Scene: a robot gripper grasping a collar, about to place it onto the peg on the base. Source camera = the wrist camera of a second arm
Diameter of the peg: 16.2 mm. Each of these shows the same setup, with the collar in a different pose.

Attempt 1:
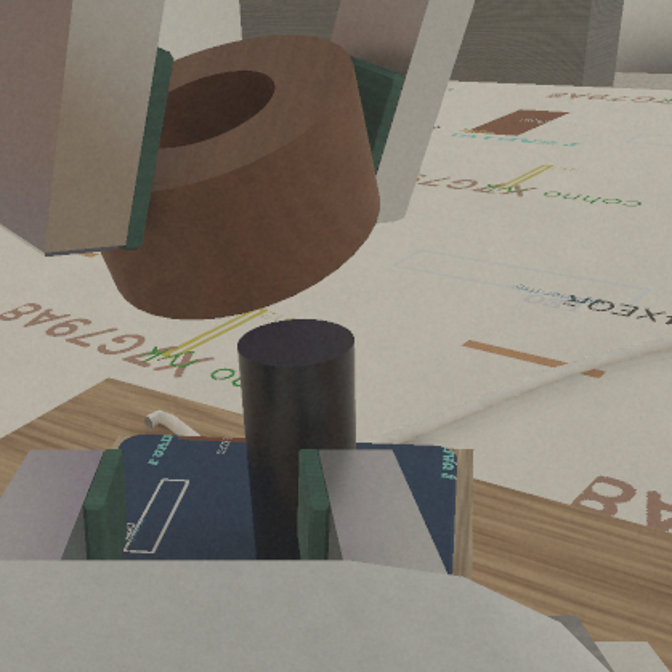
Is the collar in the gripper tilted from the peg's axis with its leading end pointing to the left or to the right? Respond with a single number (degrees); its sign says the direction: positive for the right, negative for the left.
11.9
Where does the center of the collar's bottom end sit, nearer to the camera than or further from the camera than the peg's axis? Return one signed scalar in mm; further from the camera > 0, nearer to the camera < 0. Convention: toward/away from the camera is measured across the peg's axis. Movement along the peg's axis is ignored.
-5.3
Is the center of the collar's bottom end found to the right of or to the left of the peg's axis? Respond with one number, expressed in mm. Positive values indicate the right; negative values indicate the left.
-5.8
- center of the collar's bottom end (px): [243, 234]
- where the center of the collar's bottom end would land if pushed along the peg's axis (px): [253, 360]

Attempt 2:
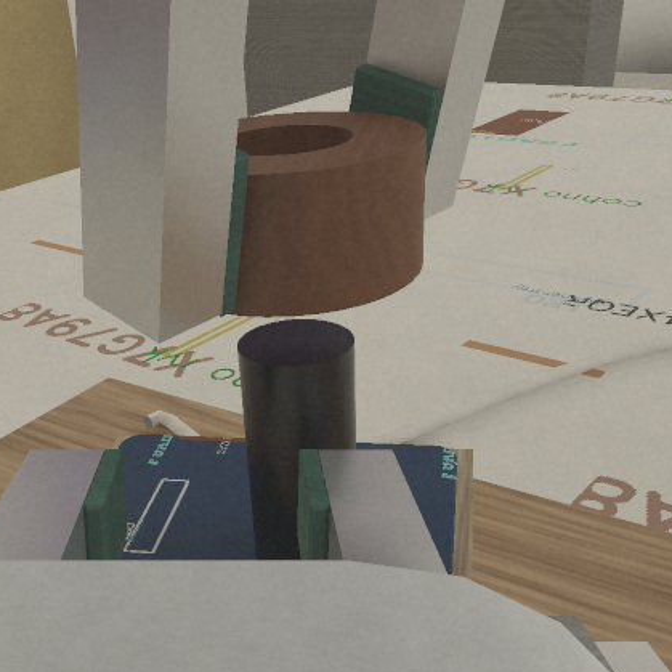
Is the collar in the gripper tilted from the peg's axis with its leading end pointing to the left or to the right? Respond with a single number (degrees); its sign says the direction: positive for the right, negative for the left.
0.0
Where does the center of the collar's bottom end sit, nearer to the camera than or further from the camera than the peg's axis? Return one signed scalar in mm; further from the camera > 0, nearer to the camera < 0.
0.0
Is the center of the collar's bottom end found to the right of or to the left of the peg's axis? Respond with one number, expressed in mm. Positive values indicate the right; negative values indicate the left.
0.0
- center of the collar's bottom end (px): [291, 268]
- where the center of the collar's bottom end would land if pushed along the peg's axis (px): [295, 341]

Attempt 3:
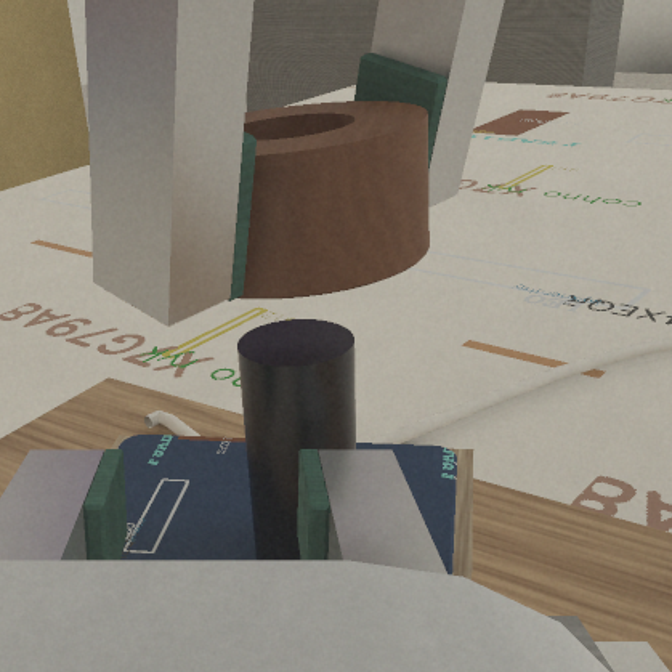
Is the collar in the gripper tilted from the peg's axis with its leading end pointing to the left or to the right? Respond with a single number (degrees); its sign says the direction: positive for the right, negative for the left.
2.2
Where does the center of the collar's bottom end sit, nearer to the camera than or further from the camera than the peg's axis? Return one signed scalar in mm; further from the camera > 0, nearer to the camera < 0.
1.8
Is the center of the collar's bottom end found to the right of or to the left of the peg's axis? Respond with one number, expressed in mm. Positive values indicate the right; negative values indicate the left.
1.1
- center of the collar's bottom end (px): [299, 256]
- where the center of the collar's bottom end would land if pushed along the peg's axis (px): [303, 335]

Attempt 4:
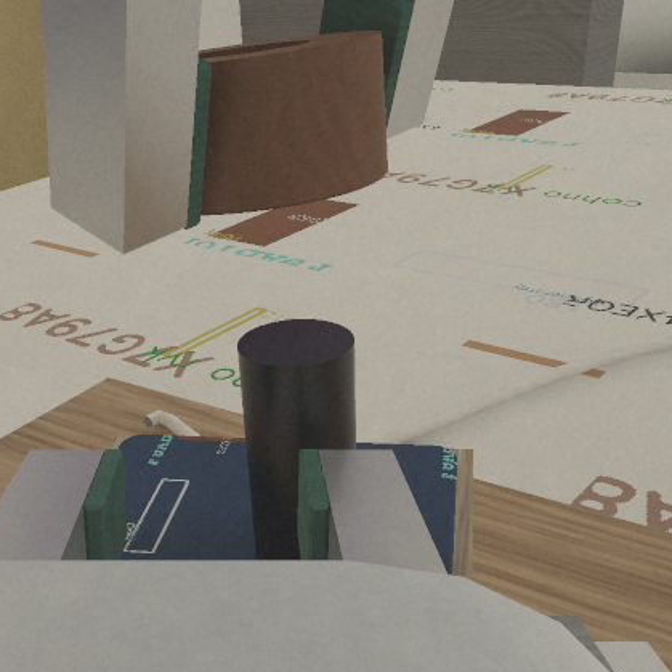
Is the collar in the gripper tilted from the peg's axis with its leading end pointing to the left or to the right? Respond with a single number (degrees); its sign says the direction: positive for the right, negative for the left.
2.5
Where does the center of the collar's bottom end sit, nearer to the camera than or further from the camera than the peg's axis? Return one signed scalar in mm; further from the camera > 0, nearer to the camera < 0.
6.9
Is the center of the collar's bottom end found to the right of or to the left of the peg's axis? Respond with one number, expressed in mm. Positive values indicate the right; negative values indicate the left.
-3.6
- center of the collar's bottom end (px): [259, 184]
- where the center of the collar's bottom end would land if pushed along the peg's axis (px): [269, 324]

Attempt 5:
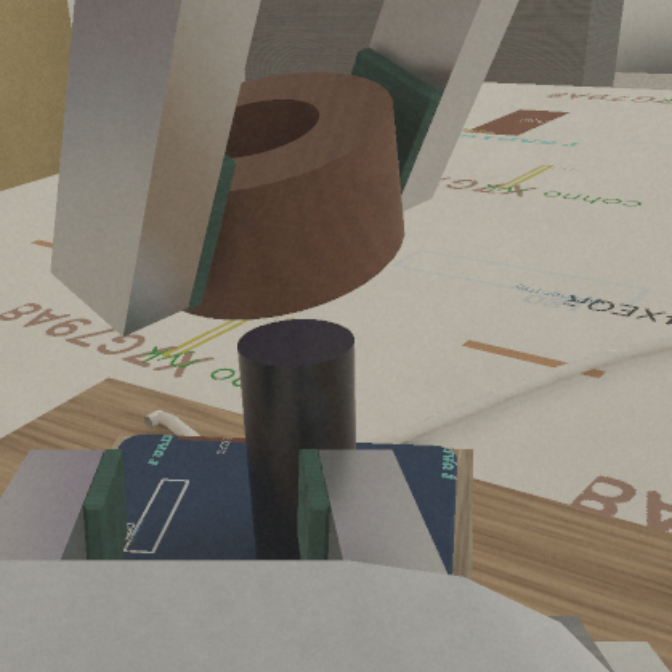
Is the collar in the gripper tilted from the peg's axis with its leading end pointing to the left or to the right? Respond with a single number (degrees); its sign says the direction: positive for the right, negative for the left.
7.0
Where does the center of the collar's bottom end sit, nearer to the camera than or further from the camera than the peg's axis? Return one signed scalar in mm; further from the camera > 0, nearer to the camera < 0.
1.7
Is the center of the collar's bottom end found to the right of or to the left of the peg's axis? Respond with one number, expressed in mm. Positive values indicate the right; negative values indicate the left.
-2.0
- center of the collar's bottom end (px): [275, 249]
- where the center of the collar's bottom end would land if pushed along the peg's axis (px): [280, 337]

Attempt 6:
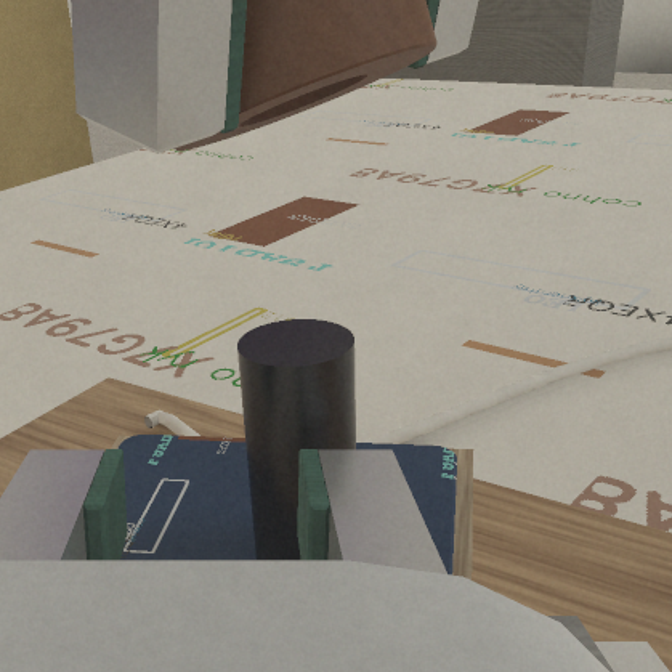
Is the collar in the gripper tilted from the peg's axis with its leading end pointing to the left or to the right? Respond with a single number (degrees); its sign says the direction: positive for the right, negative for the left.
15.9
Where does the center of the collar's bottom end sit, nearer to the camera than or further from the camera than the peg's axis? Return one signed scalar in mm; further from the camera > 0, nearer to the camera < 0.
3.3
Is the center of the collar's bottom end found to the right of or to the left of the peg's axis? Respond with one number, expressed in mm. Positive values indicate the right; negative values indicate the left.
2.4
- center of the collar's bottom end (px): [302, 101]
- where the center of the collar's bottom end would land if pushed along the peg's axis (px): [312, 331]

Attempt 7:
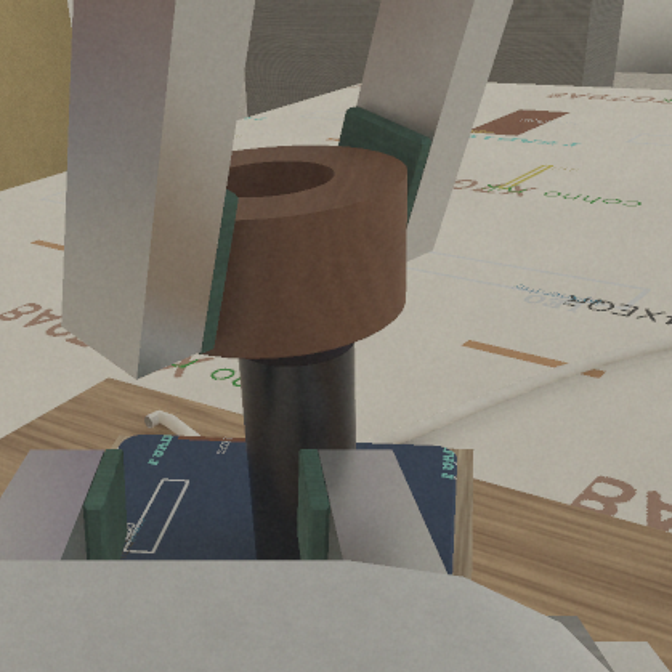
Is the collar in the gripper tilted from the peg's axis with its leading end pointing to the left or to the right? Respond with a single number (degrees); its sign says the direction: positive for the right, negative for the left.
0.3
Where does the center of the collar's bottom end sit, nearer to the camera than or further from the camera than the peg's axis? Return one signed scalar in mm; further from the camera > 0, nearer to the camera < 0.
-2.7
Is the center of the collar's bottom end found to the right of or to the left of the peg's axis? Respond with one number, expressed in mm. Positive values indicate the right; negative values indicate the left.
-2.5
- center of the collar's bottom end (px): [274, 304]
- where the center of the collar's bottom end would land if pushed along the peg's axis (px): [277, 350]
